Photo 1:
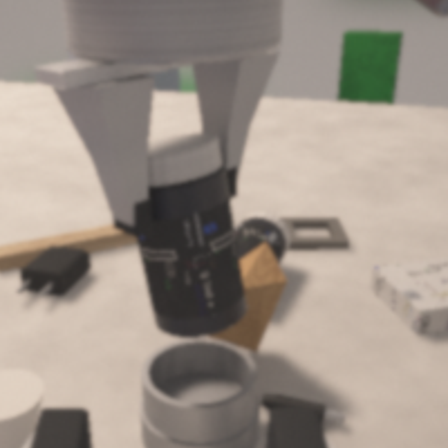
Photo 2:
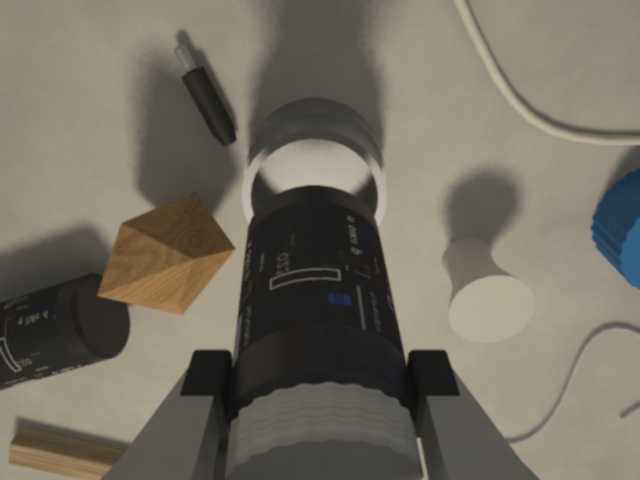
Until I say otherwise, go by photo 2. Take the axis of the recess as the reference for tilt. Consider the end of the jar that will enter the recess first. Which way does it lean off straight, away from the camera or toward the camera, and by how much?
Toward the camera, 10°
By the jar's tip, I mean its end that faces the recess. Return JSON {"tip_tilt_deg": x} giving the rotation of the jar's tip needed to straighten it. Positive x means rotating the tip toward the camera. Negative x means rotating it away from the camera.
{"tip_tilt_deg": -10}
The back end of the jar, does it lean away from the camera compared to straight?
Yes
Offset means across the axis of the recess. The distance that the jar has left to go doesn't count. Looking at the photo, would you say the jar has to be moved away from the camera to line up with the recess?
Yes
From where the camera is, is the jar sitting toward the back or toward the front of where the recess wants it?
front
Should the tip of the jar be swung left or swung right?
It should be swung right.
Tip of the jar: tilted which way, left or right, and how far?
3° to the left
